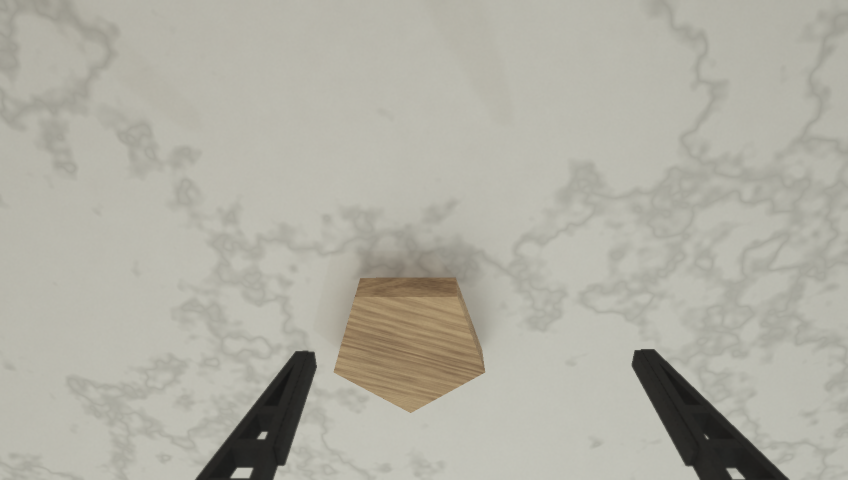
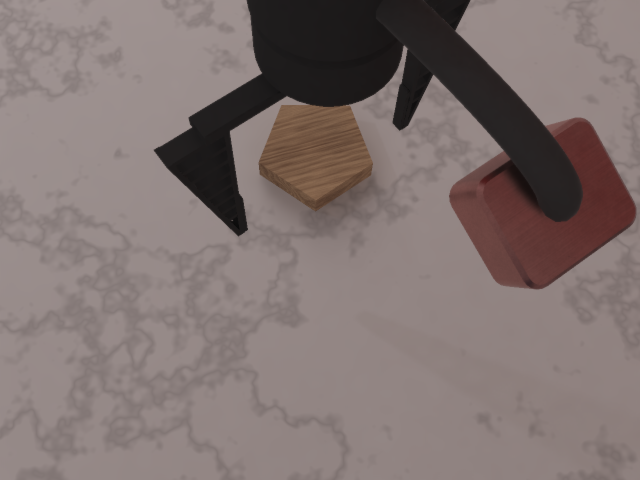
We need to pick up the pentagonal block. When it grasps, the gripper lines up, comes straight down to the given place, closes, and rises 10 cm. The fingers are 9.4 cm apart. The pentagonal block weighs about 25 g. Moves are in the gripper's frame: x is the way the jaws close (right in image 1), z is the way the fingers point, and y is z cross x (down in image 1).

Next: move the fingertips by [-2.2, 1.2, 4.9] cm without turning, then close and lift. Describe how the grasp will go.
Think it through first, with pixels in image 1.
Open fingertips: [292, 301] and [525, 299]
Their height above the table: 1.2 cm
Way in: clear.
The fingers overlap it by 0.3 cm from their tips.
Width at the pads: 4.3 cm
Once gripped, the pads press on it about 20° from head-on.
Weight: about 25 g
Center of mass: [409, 341], 2.4 cm horizontally from the middle of where it's gripped
The pads can hold that.
Answer: It's held firmly, and lifts cleanly.
